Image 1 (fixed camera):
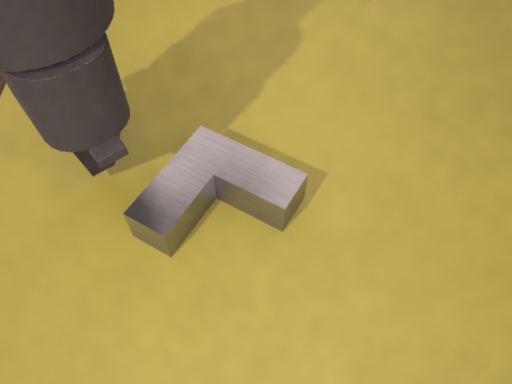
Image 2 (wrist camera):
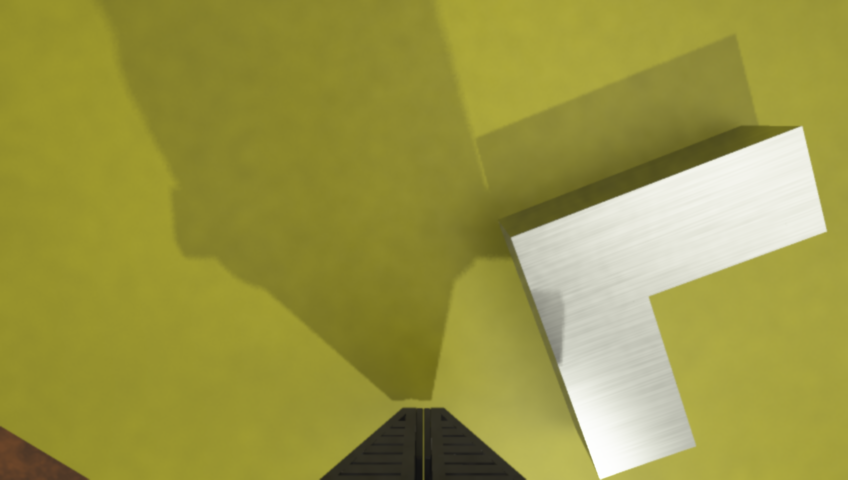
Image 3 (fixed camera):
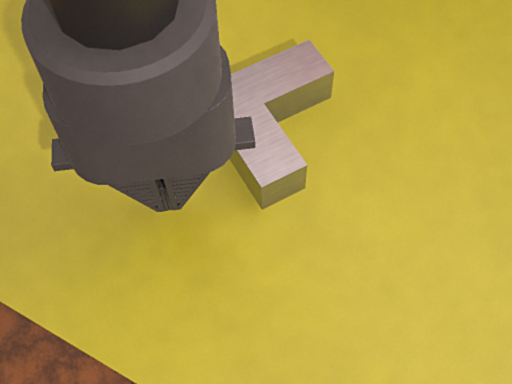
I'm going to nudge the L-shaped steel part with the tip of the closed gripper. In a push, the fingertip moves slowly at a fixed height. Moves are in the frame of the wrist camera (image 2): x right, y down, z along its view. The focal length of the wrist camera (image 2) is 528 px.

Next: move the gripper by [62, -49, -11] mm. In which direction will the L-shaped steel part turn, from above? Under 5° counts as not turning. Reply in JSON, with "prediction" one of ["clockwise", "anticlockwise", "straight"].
{"prediction": "straight"}
